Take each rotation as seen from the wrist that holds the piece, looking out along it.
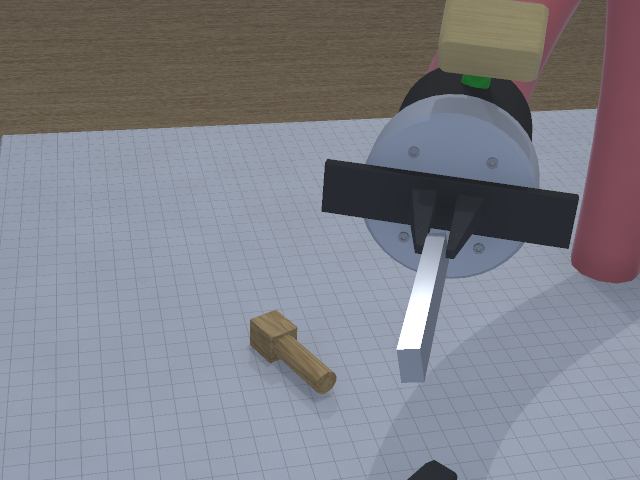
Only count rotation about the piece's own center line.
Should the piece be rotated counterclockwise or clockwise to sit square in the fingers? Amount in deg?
13° counterclockwise
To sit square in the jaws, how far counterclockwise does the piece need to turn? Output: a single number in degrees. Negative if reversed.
13
